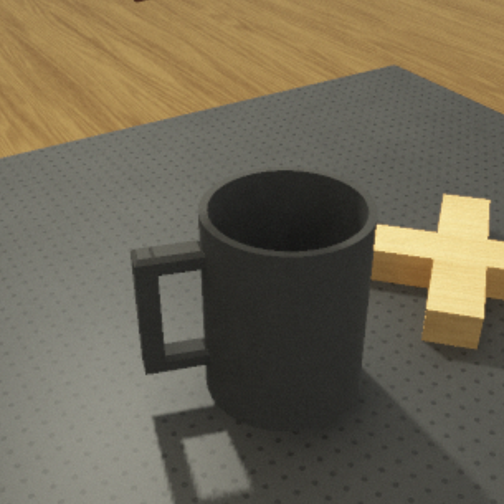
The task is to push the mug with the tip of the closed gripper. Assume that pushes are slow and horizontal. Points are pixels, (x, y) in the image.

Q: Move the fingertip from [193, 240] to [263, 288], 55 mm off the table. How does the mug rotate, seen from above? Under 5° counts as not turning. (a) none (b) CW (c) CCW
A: c
